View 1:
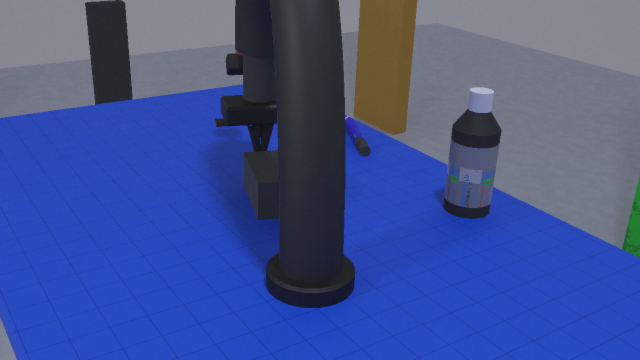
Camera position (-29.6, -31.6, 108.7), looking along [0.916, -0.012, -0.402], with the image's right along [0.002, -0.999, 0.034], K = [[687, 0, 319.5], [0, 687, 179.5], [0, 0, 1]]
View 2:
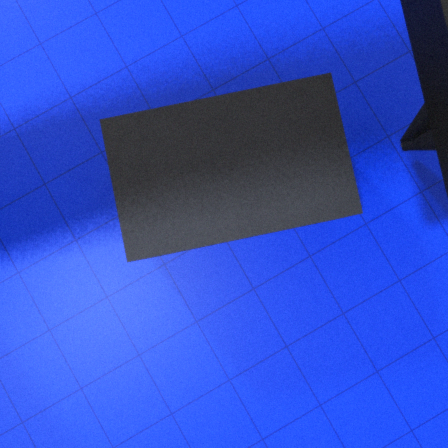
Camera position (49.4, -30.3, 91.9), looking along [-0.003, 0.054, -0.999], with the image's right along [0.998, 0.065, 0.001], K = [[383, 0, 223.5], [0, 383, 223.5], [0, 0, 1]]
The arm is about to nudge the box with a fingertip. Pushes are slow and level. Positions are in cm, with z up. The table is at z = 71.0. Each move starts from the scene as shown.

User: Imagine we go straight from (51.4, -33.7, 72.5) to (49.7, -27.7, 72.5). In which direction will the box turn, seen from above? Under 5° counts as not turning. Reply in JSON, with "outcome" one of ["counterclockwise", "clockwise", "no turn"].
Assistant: {"outcome": "no turn"}

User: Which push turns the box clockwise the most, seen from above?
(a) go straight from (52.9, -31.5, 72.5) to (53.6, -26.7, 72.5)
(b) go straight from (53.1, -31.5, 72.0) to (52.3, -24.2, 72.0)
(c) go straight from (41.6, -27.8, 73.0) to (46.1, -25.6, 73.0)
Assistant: (c)

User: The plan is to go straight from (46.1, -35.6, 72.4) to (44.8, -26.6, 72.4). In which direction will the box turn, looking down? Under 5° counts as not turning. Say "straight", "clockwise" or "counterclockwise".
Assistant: clockwise

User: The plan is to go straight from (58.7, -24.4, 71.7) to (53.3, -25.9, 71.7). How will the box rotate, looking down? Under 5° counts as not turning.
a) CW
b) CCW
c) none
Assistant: c

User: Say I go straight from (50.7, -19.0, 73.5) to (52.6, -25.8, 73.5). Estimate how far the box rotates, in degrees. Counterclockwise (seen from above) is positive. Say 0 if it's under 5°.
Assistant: -27

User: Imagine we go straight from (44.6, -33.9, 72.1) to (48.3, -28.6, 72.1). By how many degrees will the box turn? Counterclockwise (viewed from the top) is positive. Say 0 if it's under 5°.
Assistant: -20

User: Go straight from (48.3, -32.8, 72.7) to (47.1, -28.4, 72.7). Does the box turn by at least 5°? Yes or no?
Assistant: Yes

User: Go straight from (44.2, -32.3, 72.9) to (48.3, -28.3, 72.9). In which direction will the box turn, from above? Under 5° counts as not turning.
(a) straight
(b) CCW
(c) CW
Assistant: a

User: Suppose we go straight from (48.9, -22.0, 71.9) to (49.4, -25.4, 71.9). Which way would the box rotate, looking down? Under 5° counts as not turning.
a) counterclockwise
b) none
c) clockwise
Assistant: b
